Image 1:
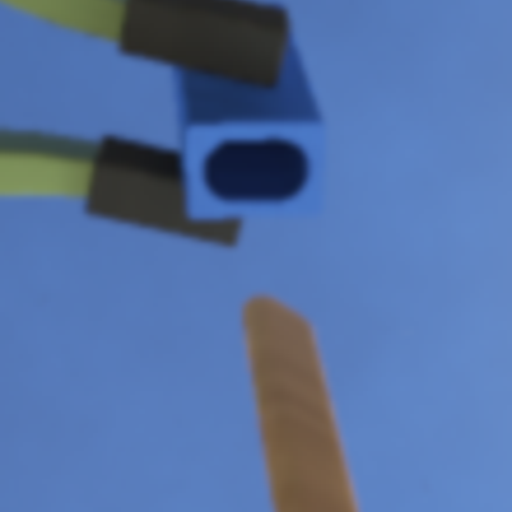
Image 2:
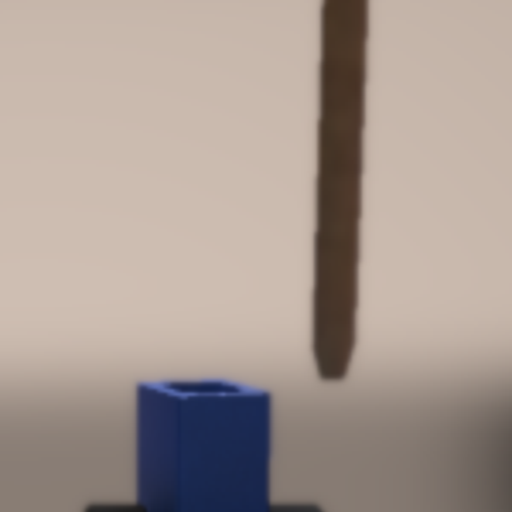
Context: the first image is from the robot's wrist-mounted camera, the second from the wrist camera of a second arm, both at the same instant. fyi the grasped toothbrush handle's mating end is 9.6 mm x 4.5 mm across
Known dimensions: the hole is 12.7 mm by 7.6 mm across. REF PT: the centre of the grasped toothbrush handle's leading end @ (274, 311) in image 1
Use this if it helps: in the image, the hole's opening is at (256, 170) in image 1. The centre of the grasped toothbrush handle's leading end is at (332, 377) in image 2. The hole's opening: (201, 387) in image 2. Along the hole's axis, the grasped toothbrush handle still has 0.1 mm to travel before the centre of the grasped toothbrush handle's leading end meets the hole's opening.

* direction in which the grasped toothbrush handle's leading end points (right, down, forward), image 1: [-0.02, -0.52, 0.86]
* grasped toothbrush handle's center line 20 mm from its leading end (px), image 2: (338, 204)
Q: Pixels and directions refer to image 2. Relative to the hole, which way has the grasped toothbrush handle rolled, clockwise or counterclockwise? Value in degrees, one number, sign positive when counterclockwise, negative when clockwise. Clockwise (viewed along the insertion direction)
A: -33
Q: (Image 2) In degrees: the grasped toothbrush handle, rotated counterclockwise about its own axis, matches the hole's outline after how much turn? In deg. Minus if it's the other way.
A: +33
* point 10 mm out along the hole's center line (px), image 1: (261, 197)
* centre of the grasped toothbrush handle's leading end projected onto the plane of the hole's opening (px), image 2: (332, 379)
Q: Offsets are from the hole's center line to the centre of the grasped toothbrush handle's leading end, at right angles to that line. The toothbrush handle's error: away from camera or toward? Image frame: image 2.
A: Away from the camera.
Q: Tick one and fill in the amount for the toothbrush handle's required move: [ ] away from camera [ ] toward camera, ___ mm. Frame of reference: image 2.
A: Toward camera, 9.0 mm
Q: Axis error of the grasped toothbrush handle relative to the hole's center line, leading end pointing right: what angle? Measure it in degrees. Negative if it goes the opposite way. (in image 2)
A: 0
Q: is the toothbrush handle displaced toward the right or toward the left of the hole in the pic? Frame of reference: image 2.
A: toward the right
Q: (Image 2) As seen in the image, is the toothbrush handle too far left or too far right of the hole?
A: Too far right
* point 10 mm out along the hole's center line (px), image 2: (202, 298)
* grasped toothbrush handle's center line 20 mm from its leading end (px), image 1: (288, 374)
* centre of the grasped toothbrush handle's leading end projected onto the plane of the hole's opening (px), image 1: (274, 310)
